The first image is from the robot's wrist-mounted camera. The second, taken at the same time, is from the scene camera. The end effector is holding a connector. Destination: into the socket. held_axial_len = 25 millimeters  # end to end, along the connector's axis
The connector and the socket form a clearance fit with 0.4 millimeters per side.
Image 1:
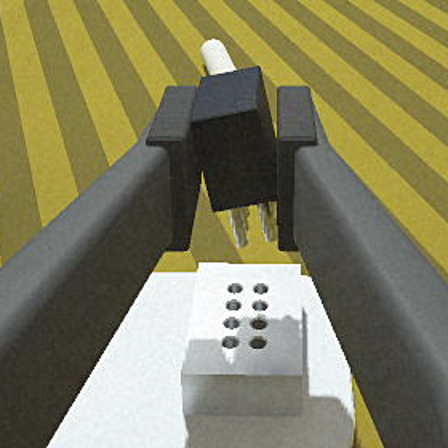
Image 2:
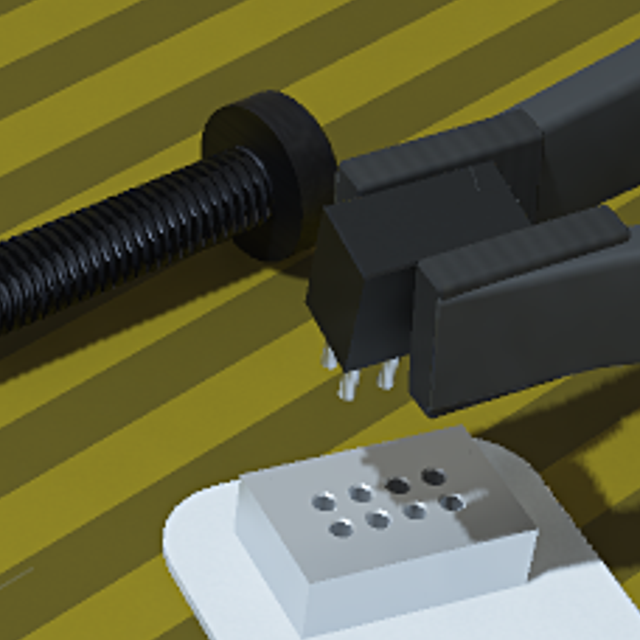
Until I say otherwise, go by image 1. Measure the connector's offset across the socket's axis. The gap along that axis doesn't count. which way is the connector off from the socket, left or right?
right
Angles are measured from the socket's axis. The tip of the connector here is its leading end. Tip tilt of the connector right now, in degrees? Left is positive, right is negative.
-12°
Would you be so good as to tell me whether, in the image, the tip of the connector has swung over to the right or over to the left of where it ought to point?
It has swung 12° over to the right.
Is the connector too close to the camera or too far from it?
Too far
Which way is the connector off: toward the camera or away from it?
Away from the camera, 1 mm.
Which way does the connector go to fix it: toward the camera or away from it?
Toward the camera, 1 mm.
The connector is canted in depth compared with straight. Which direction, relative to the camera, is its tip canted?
Toward the camera
